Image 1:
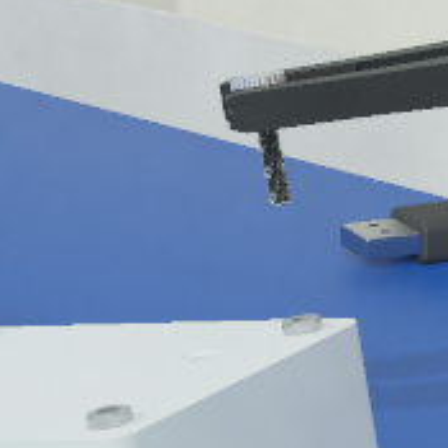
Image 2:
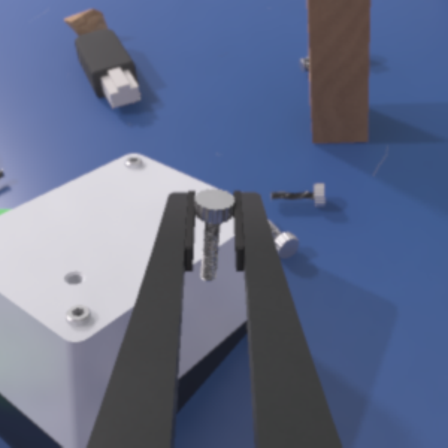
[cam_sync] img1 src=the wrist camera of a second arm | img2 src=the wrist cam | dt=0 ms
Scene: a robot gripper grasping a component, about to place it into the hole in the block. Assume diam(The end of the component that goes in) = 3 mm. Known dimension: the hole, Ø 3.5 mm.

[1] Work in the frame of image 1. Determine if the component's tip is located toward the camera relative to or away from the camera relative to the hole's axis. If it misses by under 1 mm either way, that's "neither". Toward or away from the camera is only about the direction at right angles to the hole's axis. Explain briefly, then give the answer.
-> Image 1: leading end at [281, 203], hole at [201, 354]
Image 2: leading end at [208, 276], hole at [74, 277]
Let g be the gap along the axis, d the offset away from image 1's camera, and s the offset to the right in image 1
s ≈ 12.7 mm
In image 1 it looks 17.4 mm out along the axis: 0.98 g + 0.21 d - 0.01 s = 17.4
In image 2 it looks 24.3 mm across the axis (right is positive): 0.97 d - 0.25 s = 24.3
Solving: g = 11.8 mm, d = 28.3 mm
So: away
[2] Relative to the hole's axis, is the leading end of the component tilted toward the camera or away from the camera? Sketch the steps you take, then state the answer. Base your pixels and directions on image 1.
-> If it were straight, the component would be seen about 81° from end-on
It's seen about 83° from end-on
Its back end leans 83 - 81 = 2° away from the camera, so its leading end points toward the camera
So: toward
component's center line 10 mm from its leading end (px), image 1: [266, 127]
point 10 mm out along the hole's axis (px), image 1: [185, 271]
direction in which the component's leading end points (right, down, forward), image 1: [0.16, 0.97, 0.18]
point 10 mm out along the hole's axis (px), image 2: [72, 237]
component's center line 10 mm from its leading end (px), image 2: [212, 231]
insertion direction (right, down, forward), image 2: [-0.03, 0.93, 0.38]
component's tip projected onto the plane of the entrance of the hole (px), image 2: [206, 326]
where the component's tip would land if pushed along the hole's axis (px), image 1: [296, 291]
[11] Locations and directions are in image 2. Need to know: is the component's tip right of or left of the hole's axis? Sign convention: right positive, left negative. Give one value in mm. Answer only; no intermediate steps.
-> 26.3
